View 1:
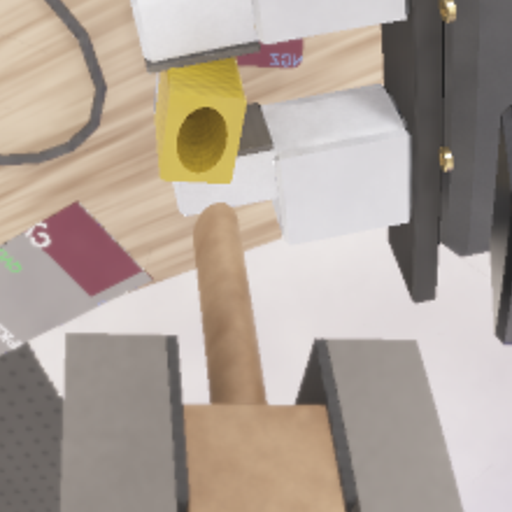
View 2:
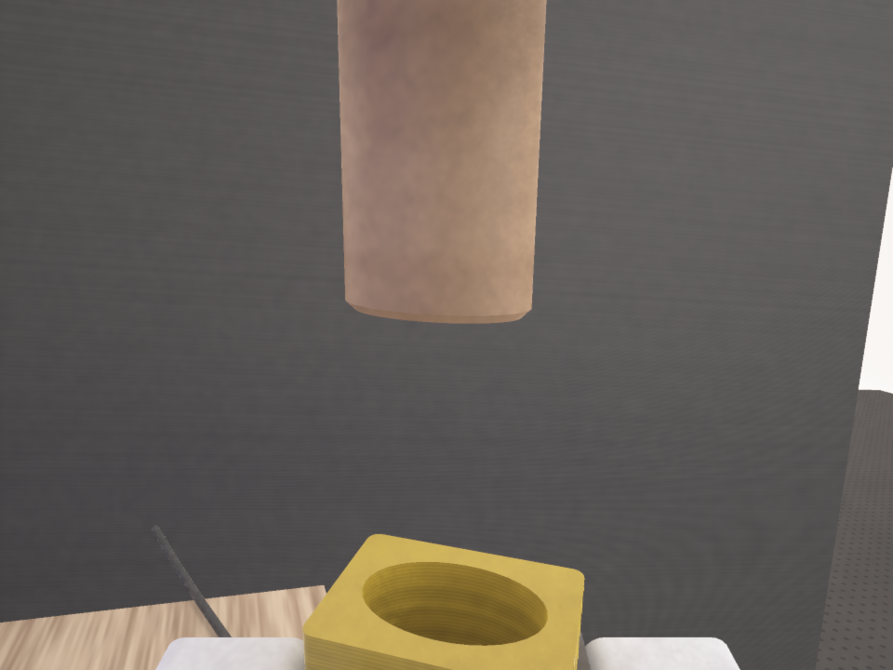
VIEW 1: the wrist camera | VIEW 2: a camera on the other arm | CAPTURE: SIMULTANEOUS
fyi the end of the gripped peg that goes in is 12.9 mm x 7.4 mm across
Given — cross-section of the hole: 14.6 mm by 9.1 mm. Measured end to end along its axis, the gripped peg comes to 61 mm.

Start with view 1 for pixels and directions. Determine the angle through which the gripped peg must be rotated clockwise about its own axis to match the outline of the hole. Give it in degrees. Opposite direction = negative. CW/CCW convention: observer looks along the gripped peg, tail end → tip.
1

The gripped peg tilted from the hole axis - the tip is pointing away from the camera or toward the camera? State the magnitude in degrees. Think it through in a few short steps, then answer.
If it were straight, the gripped peg would be seen about 42° from end-on
It's seen about 42° from end-on
Its tail end leans 42 - 42 = 0°
=> 0°

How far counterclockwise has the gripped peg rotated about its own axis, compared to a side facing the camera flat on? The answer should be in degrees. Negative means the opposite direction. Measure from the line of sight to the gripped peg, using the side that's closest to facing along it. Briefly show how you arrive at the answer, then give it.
Across its tip, its midline runs from (196, 229) to (233, 231)
Square to the camera, that would run from (196, 233) to (233, 227)
So it's rolled about 13° clockwise
=> -13

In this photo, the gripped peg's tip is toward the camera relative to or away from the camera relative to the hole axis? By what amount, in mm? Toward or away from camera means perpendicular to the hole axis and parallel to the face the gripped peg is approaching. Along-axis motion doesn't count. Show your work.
View 1: tip at (215, 230), hole at (202, 140)
View 2: tip at (436, 311), hole at (452, 599)
Let g be the gap along the axis, d the offset away from view 1's camera, and s the offset to the right in view 1
s ≈ 0.1 mm
In view 1 it looks 14.6 mm out along the axis: 0.59 g + 0.81 d = 14.6
In view 2 it looks 18.0 mm out along the axis: 0.8 g + 0.01 d - 0.61 s = 18.0
Solving: g = 22.6 mm, d = 1.6 mm
=> away, 1.6 mm
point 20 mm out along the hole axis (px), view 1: (212, 212)
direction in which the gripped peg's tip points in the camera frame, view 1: [0.01, -0.73, 0.68]
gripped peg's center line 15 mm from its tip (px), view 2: (438, 75)
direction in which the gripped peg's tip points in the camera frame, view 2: [-0.01, 0.97, 0.25]
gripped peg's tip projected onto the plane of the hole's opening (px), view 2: (432, 599)
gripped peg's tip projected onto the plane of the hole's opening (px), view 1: (203, 147)
